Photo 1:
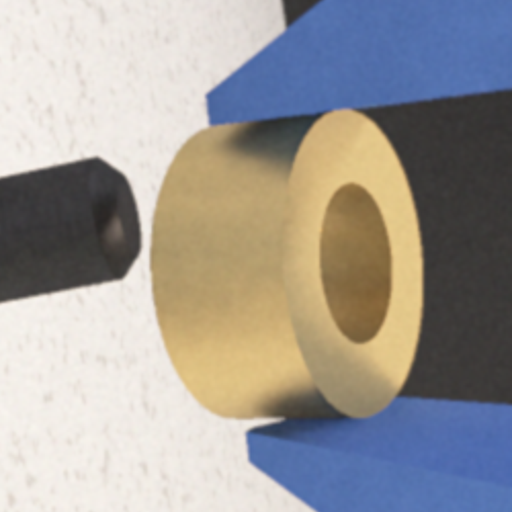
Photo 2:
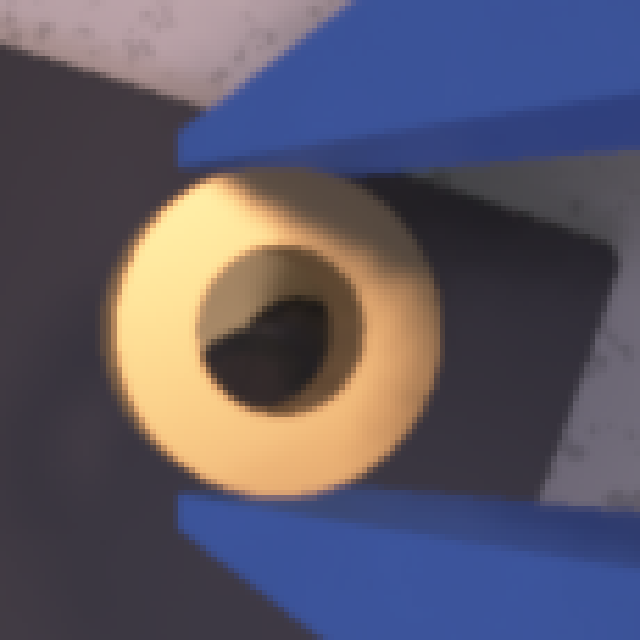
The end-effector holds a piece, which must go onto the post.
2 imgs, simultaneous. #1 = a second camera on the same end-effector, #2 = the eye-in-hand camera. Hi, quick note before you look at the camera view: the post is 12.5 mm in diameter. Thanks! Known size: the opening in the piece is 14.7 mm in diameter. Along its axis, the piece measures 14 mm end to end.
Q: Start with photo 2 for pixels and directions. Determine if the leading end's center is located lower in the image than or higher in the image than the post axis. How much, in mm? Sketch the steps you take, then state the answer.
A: Leading end at x=253, y=330, post at x=243, y=396
Gap along the axis ≈ 9.1 mm
Pushed straight on, it lands at x=269, y=322
Its miss has a component of 75.0 px toward the top of the picture
Scale that way ≈ 10.25 px/mm
Offset = 75.0 / 10.25 = 7.3 mm
=> Higher, 7.3 mm
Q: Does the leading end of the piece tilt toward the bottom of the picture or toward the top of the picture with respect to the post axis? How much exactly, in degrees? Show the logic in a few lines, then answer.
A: Leading end at x=253, y=330
10 mm back along its center line: x=273, y=330
If it were straight, that would be at x=233, y=340
The difference has a component of 10.4 px toward the top of the picture
At about 11.52 px/mm, that's 10.4 / 11.52 = 0.9 mm
Its rear end leans asin(0.9 / 10) = 5° that way, so its leading end points toward the bottom of the picture
=> Down, 5°
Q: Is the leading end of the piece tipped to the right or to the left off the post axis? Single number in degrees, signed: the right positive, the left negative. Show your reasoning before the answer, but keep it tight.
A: Leading end at x=253, y=330
10 mm back along its center line: x=273, y=330
If it were straight, that would be at x=233, y=340
The difference has a component of 39.1 px to the right
At about 11.37 px/mm, that's 39.1 / 11.37 = 3.4 mm
Its rear end leans asin(3.4 / 10) = 20° that way, so its leading end points to the left
=> -20
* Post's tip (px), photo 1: x=129, y=214
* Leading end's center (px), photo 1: x=229, y=272
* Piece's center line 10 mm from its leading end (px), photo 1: x=322, y=265
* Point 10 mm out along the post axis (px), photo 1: x=227, y=194
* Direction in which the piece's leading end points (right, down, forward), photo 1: [-0.82, 0.06, 0.57]
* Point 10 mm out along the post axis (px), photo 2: x=223, y=409
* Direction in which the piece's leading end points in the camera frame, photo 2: [-0.06, 0.00, 1.00]
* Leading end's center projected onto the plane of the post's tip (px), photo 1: x=138, y=289
